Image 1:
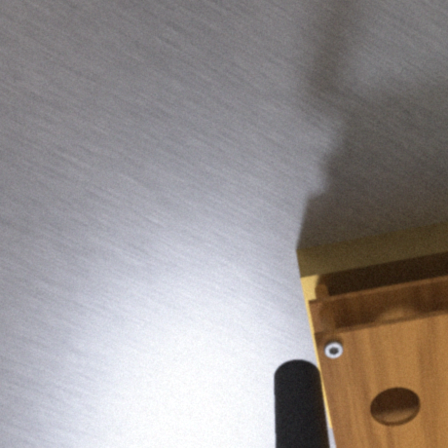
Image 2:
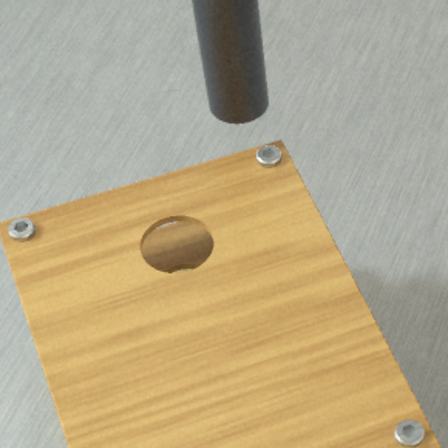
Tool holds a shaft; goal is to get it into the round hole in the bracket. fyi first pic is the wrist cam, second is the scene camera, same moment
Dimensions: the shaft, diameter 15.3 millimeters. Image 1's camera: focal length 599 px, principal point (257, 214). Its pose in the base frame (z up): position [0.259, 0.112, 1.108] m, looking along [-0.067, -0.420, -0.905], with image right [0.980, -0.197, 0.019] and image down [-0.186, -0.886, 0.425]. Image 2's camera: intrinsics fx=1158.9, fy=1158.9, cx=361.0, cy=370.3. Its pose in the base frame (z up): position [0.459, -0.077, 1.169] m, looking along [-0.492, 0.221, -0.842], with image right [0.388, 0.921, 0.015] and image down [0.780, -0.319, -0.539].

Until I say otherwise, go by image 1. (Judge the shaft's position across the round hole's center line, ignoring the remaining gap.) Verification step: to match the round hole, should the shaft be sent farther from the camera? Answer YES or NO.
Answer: YES
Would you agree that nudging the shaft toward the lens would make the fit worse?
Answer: Yes
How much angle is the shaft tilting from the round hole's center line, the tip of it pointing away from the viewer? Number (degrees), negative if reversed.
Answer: -1
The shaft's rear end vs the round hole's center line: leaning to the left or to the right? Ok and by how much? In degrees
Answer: Left, 2°
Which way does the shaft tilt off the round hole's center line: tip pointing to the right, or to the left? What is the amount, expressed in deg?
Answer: Right, 2°
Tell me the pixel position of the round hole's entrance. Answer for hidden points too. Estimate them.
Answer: (395, 407)
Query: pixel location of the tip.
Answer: (297, 377)
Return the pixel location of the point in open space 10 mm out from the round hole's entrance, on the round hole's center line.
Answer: (402, 428)
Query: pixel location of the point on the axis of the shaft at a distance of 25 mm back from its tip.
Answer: (301, 438)
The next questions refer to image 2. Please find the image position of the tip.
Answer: (238, 102)
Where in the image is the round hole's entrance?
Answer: (177, 244)
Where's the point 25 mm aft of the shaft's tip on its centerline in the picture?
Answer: (228, 23)
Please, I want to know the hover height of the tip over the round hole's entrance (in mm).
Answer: 8.6 mm
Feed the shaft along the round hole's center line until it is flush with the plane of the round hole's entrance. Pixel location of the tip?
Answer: (241, 126)
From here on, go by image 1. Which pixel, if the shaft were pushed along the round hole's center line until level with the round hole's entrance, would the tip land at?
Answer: (295, 360)
